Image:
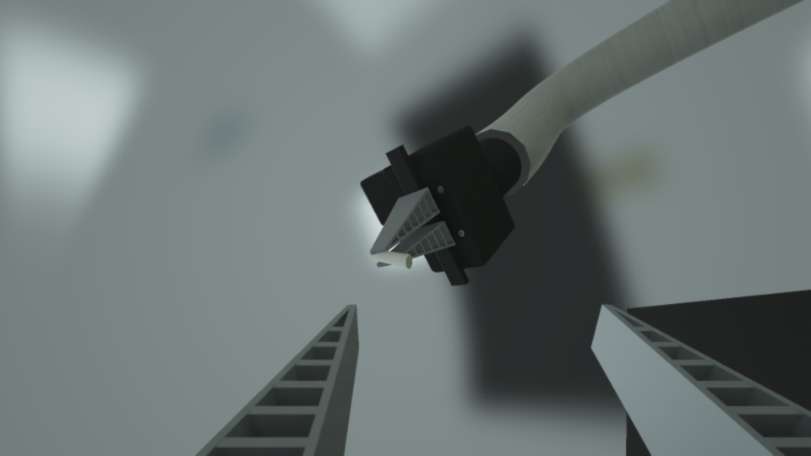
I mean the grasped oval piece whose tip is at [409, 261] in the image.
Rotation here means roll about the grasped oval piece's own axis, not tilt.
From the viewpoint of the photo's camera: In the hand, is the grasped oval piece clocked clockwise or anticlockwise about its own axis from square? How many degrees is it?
clockwise, 31.9 degrees
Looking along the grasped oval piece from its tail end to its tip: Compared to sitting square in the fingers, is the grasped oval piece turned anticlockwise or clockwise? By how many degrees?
anticlockwise, 31.9 degrees
